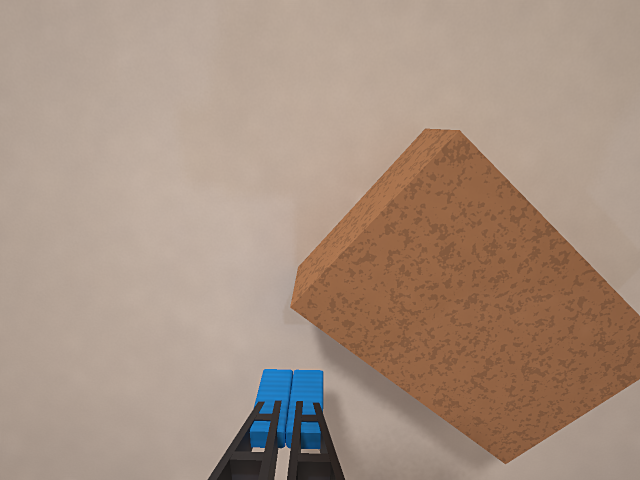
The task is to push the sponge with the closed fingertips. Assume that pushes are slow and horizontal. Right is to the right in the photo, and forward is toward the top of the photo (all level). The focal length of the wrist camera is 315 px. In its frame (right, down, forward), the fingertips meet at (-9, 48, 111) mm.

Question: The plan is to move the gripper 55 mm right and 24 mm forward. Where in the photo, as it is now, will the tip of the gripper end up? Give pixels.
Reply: (460, 320)

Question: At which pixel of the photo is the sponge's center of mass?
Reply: (467, 306)

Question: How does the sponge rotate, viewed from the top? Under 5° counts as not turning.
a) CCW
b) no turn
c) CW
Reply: b

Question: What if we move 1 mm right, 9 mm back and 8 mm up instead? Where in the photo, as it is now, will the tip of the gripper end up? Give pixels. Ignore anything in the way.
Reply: (295, 415)

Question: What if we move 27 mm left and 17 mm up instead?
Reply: (200, 418)
